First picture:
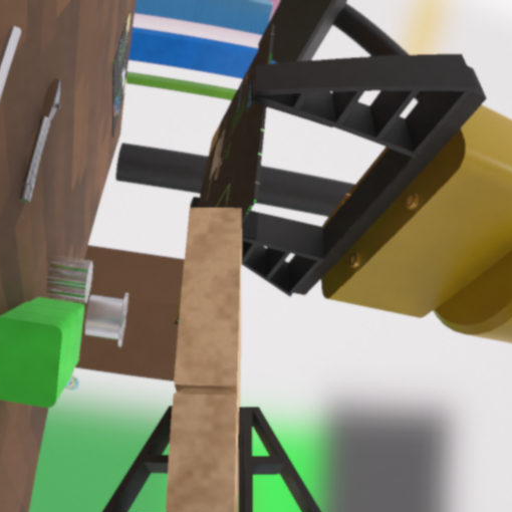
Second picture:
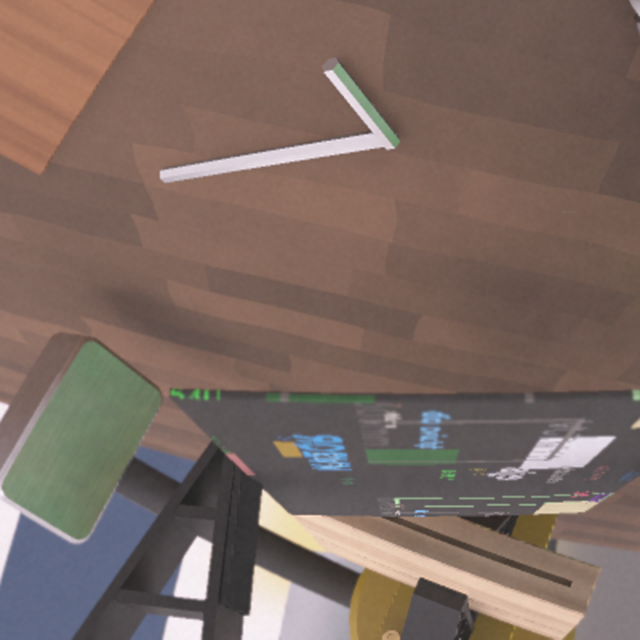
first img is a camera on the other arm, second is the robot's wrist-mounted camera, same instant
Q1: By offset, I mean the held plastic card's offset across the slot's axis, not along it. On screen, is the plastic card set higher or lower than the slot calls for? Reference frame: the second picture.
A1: higher

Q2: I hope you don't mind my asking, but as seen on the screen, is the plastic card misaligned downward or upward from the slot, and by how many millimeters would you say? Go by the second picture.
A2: Upward, 2.8 mm

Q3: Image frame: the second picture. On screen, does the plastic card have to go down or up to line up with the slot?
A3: Down

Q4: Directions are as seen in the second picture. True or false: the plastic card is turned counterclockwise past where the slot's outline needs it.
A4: True

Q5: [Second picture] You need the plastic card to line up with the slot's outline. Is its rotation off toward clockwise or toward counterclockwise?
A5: It's off toward counterclockwise.

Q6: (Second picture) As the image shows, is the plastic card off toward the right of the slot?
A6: Yes

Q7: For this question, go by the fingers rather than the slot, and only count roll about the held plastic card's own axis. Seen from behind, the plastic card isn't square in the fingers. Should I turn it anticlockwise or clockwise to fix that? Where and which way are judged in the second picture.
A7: clockwise

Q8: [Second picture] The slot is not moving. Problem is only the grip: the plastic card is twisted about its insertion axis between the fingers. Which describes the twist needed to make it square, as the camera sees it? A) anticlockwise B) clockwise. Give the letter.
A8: B

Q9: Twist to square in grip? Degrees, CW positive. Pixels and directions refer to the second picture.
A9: +2.5°

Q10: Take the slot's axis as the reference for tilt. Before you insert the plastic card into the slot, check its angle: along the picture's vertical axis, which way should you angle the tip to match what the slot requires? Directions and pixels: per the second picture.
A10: Down

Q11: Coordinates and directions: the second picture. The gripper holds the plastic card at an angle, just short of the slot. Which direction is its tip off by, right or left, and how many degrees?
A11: Left, 5.1 degrees
